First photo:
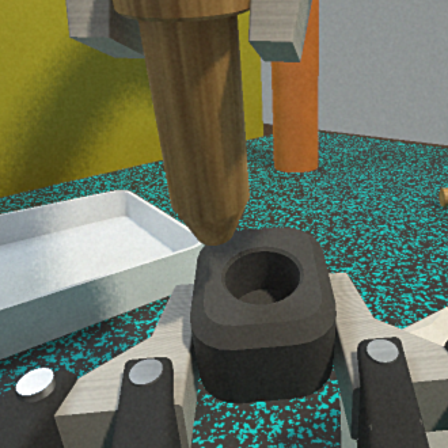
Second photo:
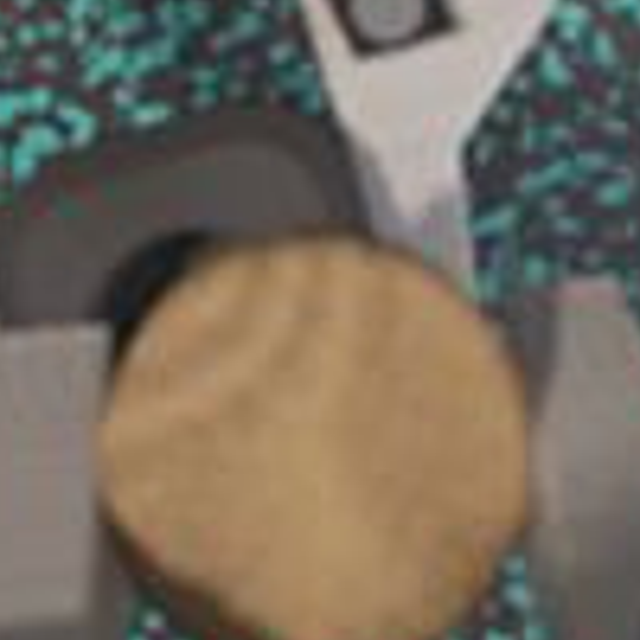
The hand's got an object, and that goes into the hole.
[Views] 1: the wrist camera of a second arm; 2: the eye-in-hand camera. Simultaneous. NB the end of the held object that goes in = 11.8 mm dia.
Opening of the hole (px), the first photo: (262, 273)
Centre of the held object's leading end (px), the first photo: (215, 233)
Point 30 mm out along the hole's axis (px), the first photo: (253, 111)
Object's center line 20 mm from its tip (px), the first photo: (200, 117)
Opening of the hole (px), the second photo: (196, 340)
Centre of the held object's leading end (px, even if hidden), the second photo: (308, 317)
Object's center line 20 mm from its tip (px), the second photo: (313, 374)
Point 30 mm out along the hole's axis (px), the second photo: (168, 435)
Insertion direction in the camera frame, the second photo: [-0.09, 0.11, 0.99]
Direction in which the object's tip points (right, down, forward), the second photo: [-0.09, 0.11, 0.99]
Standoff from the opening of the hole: 9.7 mm
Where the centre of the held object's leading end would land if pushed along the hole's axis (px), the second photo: (307, 295)
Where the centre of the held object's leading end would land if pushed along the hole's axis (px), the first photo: (220, 278)

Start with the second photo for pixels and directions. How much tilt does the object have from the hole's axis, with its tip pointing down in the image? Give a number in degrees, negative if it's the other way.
0

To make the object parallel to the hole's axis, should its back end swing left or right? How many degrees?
0°

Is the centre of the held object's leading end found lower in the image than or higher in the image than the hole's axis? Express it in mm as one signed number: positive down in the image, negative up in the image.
-2.6

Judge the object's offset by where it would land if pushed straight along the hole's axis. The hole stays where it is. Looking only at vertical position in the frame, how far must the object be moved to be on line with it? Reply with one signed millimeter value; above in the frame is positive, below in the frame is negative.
-2.6 mm
